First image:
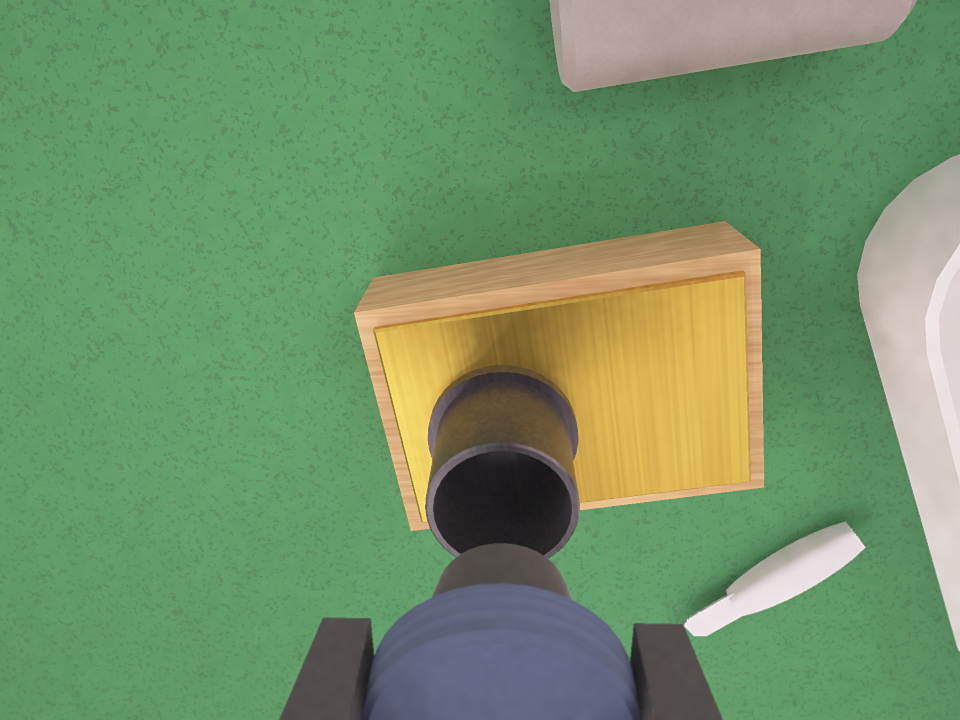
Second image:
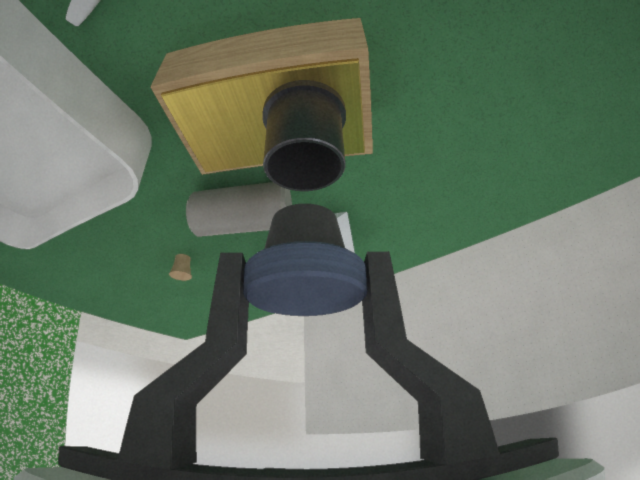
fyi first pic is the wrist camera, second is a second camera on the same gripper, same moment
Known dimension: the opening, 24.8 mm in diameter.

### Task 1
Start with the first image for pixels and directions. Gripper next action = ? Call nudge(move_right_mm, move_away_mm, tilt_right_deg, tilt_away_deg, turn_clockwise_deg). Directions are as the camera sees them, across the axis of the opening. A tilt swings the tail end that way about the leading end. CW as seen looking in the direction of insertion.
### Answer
nudge(0.0, 0.0, 0, 0, 0)
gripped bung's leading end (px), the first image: [501, 596]
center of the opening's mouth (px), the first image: [502, 510]
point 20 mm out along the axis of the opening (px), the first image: [501, 589]
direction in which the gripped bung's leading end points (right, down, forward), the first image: [0.03, -0.41, 0.91]
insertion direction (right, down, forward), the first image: [0.03, -0.41, 0.91]
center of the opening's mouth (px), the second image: [304, 167]
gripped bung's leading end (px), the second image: [304, 221]
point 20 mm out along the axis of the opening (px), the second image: [304, 218]
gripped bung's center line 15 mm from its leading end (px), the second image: [305, 267]
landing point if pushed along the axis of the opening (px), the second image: [304, 167]
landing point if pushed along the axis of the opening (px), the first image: [502, 510]
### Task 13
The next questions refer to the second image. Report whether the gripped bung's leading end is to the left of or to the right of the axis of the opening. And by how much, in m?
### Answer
0.0000 m
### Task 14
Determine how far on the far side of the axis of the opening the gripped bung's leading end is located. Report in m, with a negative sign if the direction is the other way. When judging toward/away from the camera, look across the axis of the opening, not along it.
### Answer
0.0000
